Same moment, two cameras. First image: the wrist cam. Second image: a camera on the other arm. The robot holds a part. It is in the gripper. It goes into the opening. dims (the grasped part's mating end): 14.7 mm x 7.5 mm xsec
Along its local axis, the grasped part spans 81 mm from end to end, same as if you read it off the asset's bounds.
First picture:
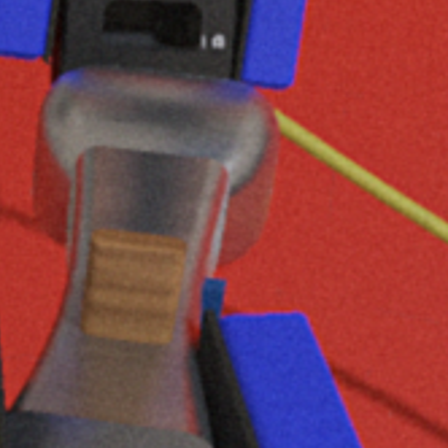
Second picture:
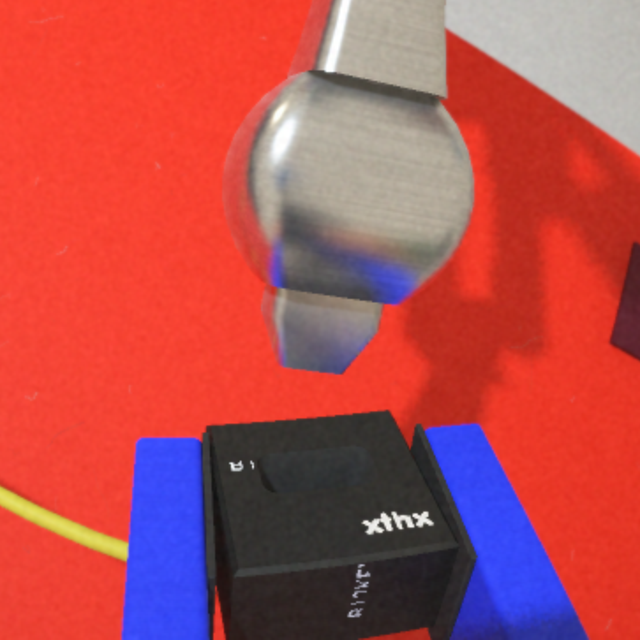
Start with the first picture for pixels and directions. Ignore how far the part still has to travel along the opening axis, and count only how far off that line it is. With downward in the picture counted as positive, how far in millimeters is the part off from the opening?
+7.1 mm

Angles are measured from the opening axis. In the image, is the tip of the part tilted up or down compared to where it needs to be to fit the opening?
up

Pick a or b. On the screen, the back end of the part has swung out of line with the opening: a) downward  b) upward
a

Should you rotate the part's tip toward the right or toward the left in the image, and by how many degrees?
Toward the left, 13.0°
